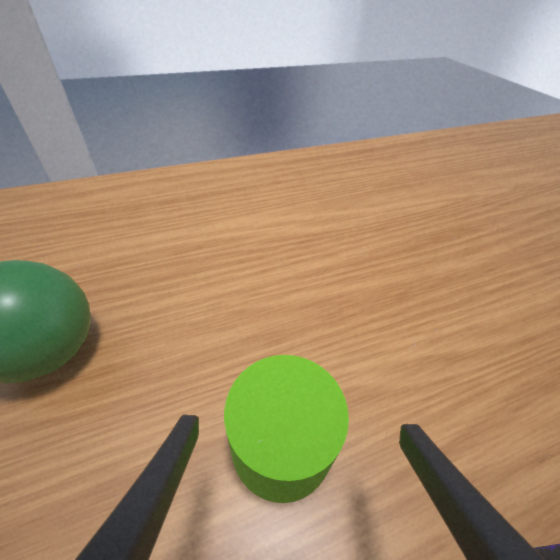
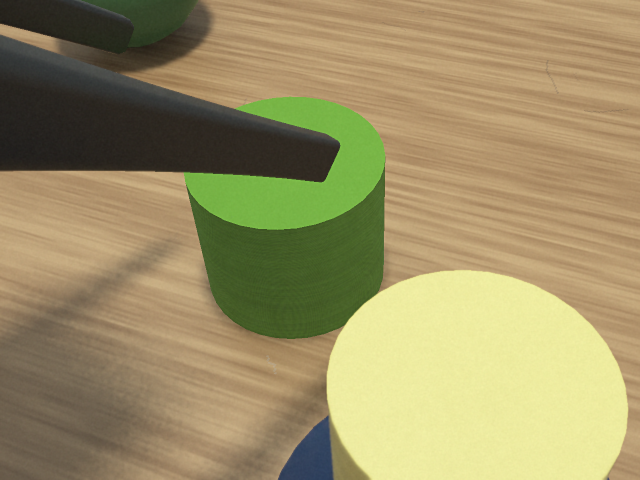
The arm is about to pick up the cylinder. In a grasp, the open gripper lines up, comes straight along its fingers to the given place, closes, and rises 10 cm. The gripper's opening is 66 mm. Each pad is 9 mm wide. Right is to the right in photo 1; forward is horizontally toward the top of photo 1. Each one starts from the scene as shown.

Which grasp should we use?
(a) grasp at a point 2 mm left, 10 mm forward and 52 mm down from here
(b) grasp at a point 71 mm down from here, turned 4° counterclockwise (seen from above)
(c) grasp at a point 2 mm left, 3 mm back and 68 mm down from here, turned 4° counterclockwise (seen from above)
(a)

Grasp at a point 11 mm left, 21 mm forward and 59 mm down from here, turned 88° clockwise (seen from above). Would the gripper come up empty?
No.

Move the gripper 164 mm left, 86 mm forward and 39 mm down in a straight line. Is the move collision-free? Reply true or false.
false

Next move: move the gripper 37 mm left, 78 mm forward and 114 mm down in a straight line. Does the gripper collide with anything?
Yes
